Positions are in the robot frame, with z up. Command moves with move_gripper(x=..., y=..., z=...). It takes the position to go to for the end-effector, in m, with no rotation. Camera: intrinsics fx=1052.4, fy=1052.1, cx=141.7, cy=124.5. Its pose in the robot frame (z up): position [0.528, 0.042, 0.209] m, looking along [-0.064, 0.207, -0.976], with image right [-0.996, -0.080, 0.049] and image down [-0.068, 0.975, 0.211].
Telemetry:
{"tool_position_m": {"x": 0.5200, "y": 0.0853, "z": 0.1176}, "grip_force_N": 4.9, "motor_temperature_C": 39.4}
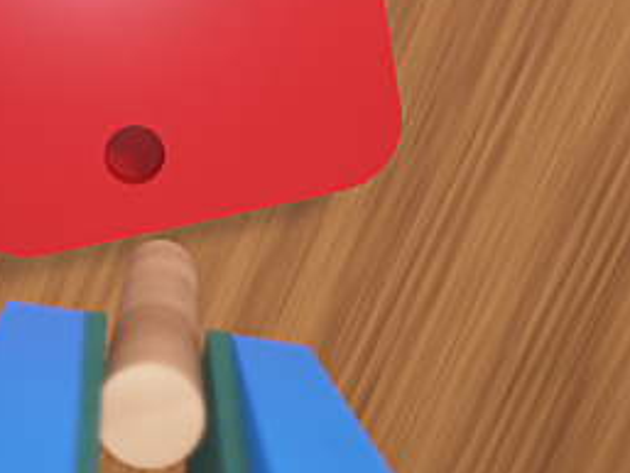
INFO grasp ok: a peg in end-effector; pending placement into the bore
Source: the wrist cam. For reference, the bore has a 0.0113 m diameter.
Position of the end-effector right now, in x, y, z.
{"x": 0.5200, "y": 0.0853, "z": 0.1176}
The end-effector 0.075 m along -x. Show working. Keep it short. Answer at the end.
Now at {"x": 0.5200, "y": 0.0853, "z": 0.1176}
Move by {"x": -0.0750, "y": 0.0000, "z": 0.0000}
x: 0.5200 - 0.0750 = 0.4450
y: 0.0853 + 0.0000 = 0.0853
z: 0.1176 + 0.0000 = 0.1176
Answer: move_gripper(x=0.4450, y=0.0853, z=0.1176)
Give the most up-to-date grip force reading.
4.9 N
